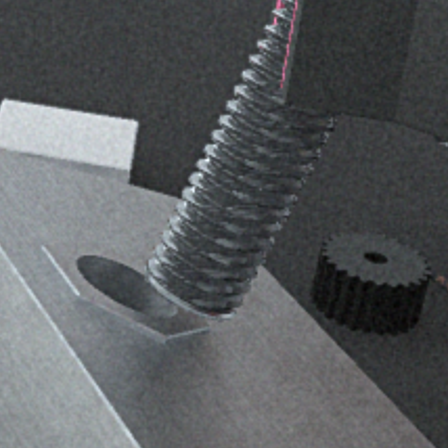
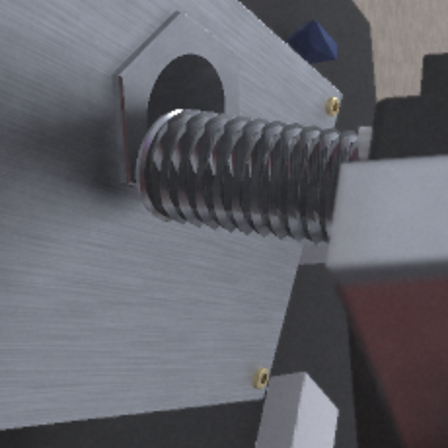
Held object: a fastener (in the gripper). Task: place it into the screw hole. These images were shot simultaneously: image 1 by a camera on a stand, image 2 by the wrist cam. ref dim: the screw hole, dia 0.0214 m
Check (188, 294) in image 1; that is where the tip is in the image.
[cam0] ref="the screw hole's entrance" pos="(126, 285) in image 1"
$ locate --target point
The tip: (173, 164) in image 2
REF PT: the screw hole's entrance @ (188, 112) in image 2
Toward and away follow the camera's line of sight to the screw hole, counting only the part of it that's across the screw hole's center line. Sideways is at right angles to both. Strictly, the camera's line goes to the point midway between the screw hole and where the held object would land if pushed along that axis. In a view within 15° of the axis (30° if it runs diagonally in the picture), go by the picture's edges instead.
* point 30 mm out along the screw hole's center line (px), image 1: (196, 152)
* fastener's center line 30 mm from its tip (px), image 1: (257, 160)
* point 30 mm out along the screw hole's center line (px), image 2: (341, 136)
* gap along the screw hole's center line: 3.4 mm
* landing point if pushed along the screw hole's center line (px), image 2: (156, 161)
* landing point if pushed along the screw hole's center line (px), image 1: (180, 308)
